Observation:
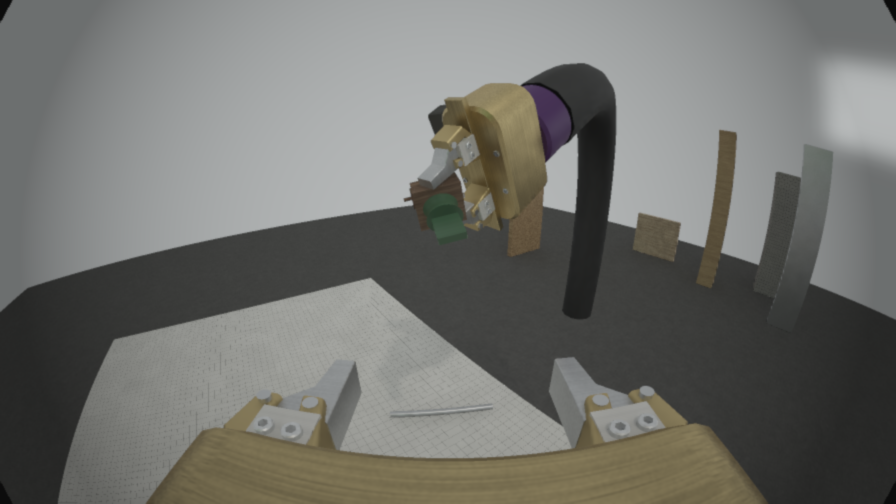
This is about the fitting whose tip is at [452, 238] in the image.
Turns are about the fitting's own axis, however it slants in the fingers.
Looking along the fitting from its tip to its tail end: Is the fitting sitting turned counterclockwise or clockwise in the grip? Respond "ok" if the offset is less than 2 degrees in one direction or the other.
Clockwise

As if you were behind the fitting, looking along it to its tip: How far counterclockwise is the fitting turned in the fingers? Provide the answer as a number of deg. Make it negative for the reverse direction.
+10

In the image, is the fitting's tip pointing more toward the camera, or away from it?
Toward

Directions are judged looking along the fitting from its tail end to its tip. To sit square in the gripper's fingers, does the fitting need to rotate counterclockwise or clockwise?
Clockwise
